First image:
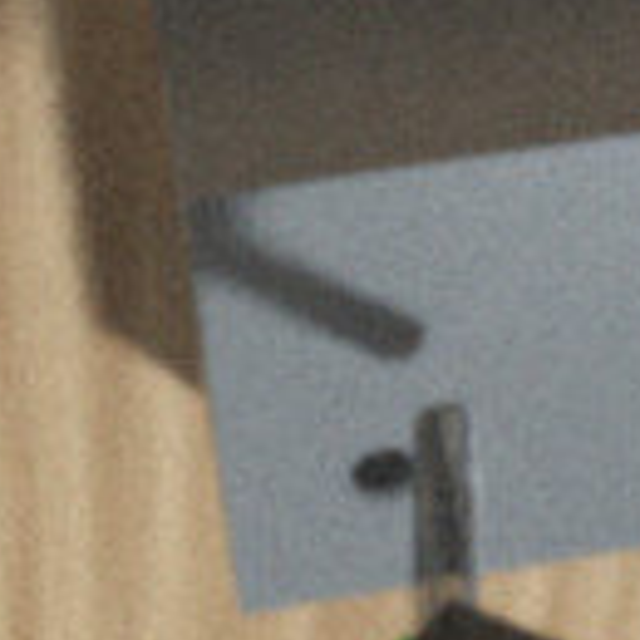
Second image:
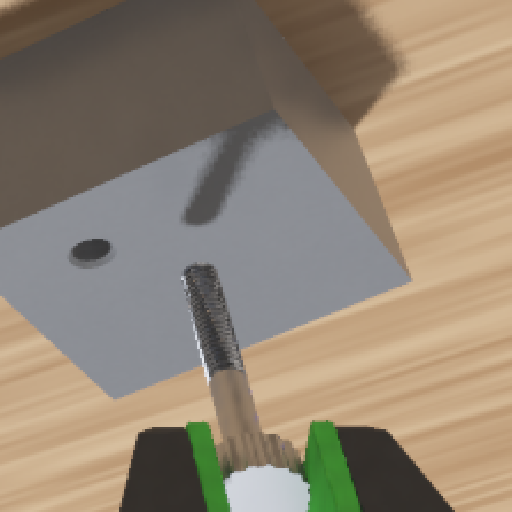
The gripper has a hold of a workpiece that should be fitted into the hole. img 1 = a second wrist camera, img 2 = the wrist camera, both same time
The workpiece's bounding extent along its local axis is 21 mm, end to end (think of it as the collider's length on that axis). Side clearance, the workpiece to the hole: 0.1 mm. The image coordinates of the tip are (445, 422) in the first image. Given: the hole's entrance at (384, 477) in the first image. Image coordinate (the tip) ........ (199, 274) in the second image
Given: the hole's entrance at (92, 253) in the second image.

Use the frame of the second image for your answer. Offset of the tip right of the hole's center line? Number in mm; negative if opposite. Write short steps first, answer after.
Tip at (199, 274), hole at (92, 253)
Gap along the axis ≈ 3.9 mm
Pushed straight in, it lands at (187, 232)
Its miss has a component of 97.4 px right
Scale that way ≈ 12.36 px/mm
Offset = 97.4 / 12.36 = 7.9 mm
Answer: 7.9
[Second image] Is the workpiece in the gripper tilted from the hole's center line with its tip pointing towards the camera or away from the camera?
away
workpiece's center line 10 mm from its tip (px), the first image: (446, 588)
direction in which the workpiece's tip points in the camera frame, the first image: [0.00, -0.65, 0.76]
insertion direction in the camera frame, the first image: [-0.19, -0.66, 0.73]
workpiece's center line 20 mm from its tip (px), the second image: (257, 493)
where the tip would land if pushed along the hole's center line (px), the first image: (429, 363)
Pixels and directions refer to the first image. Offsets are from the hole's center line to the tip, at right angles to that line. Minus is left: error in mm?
3.4 mm
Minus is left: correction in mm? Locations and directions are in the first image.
-3.4 mm
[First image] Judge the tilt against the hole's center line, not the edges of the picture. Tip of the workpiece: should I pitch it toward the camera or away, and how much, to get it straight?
Toward, 4°
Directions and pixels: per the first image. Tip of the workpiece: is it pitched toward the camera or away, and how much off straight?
Away, 4°
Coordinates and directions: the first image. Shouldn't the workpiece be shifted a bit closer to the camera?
No
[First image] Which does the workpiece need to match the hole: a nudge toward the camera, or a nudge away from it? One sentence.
It needs a nudge away from the camera.
